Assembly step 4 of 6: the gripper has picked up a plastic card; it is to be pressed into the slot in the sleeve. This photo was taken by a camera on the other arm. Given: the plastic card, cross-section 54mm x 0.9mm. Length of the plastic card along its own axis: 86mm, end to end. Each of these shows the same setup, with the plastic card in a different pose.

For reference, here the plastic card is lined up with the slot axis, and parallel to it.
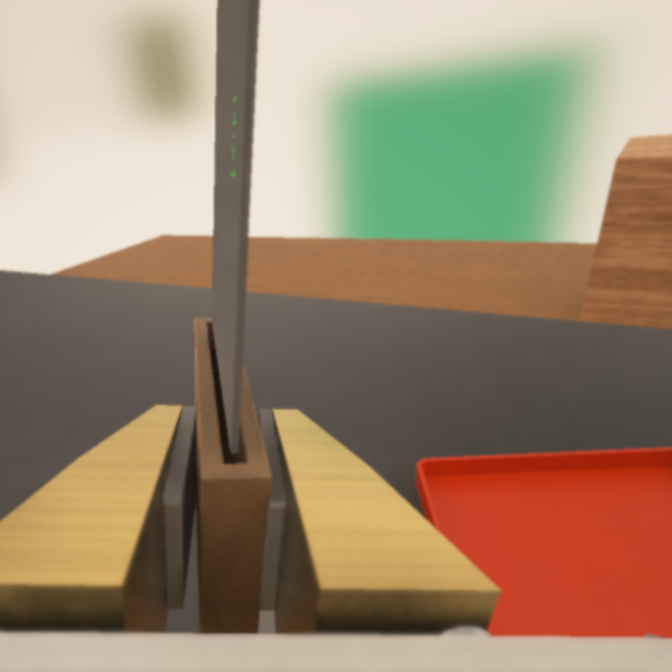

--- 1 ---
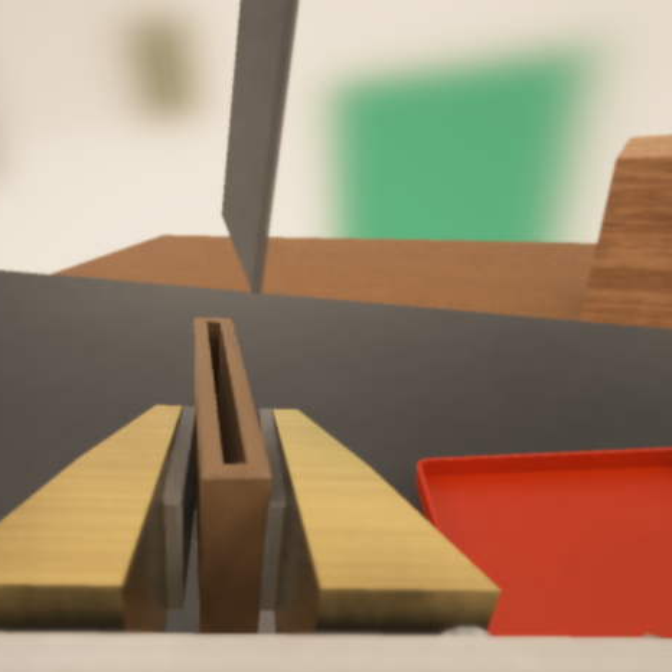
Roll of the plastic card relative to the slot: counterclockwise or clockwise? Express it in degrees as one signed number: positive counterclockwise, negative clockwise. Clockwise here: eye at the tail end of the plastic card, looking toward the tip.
-1

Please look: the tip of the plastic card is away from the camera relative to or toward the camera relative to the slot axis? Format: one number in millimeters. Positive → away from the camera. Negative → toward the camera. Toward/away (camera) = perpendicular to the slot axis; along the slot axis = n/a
-9.8
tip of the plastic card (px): [234, 241]

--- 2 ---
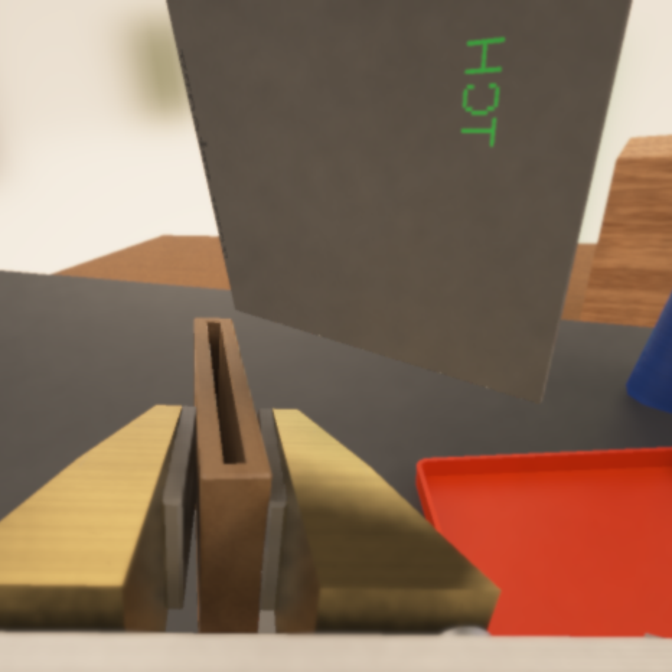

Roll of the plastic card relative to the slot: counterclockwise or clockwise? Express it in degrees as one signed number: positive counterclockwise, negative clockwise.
38

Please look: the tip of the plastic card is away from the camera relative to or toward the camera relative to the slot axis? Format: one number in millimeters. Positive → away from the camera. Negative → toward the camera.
-2.4
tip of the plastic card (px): [357, 346]

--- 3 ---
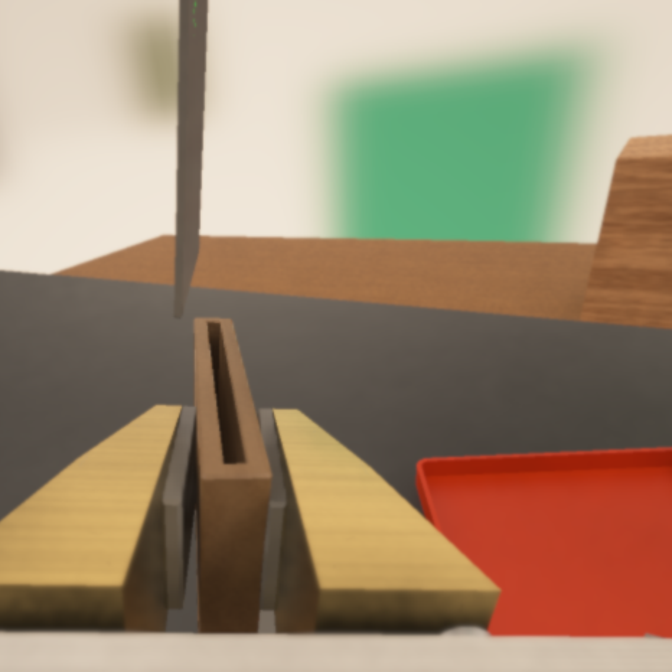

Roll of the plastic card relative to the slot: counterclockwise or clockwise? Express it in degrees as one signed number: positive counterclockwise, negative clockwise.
-3

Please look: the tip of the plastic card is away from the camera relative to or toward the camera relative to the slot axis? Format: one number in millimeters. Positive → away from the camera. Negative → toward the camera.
5.9
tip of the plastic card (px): [190, 276]

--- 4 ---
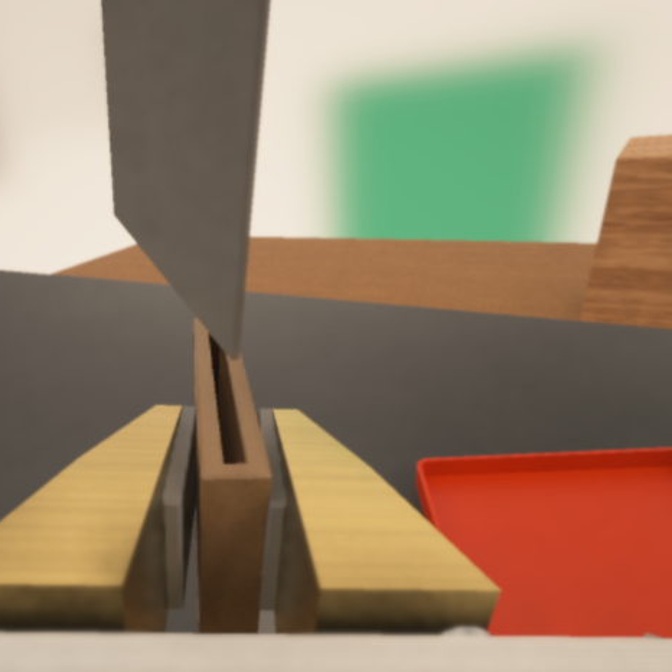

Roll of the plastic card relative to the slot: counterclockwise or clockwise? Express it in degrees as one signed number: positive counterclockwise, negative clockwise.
18

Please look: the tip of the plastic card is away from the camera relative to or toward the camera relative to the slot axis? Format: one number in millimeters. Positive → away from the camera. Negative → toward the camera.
-6.0
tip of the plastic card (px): [159, 268]

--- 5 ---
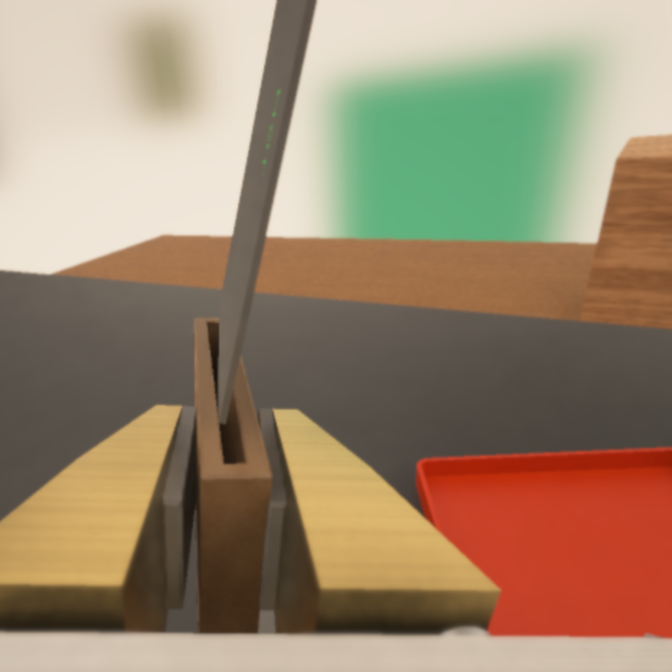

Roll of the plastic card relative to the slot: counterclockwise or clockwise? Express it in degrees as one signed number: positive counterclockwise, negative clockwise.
-3

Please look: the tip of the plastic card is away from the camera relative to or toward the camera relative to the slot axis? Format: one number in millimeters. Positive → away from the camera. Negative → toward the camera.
4.3
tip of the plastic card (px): [221, 350]

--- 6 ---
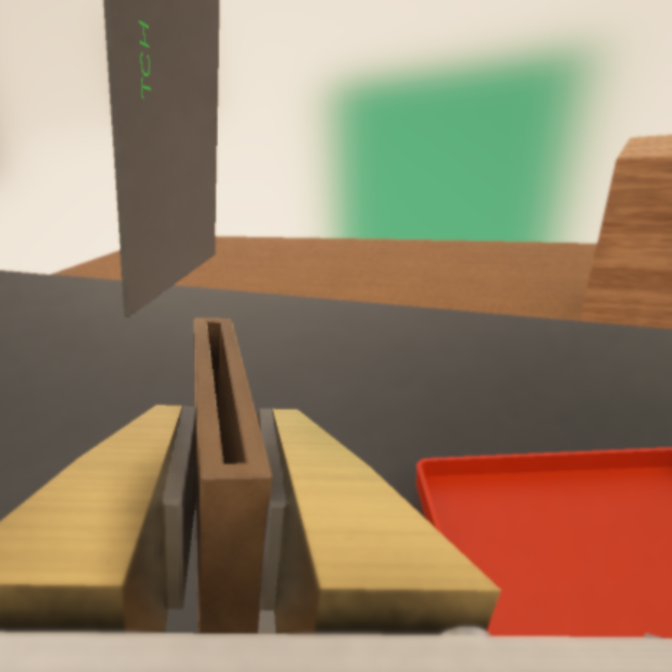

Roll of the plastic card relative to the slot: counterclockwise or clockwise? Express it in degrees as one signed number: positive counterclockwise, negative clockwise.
-16

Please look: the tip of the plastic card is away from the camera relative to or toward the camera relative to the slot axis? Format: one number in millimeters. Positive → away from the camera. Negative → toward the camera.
23.2
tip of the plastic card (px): [180, 278]
